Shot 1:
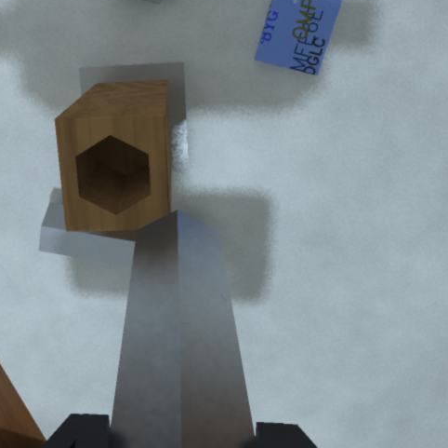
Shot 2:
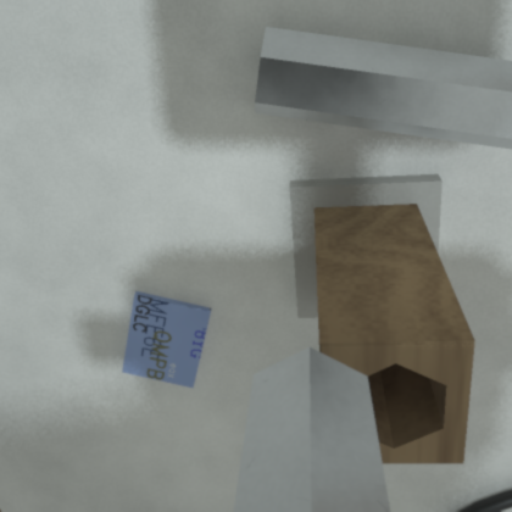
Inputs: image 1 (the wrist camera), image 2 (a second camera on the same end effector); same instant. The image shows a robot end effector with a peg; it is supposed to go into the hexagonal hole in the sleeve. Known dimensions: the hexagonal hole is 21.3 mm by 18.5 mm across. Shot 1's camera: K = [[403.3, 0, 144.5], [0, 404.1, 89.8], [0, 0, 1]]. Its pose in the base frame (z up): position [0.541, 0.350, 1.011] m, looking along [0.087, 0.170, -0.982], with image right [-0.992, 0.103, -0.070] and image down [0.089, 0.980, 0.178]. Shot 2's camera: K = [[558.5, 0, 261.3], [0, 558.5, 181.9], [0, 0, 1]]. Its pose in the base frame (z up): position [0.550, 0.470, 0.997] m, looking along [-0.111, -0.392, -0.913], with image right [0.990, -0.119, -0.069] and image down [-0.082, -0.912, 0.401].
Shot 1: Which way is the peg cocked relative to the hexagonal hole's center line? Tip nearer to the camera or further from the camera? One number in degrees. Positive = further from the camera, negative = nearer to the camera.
-7
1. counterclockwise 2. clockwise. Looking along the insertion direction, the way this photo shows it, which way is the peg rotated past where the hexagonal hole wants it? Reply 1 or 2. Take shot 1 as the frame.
2
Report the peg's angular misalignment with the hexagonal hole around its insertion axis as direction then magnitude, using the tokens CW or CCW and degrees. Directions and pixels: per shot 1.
CW 2
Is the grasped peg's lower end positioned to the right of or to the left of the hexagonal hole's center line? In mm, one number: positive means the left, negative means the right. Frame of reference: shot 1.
-18
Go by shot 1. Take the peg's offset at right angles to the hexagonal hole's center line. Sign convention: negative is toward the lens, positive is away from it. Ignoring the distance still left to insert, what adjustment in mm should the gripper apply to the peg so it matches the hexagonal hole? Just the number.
-10
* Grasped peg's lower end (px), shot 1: (177, 250)
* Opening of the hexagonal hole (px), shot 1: (113, 175)
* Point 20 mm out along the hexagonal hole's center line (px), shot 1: (98, 213)
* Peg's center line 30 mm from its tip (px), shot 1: (180, 382)
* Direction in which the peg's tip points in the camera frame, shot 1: [0.07, -0.30, 0.95]
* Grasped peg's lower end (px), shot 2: (310, 403)
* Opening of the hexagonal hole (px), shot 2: (394, 407)
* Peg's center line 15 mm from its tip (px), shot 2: (311, 475)
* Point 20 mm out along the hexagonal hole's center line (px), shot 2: (414, 506)
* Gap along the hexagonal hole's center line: 12 mm
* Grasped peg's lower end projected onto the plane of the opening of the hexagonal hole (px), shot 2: (309, 353)
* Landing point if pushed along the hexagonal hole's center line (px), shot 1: (177, 223)
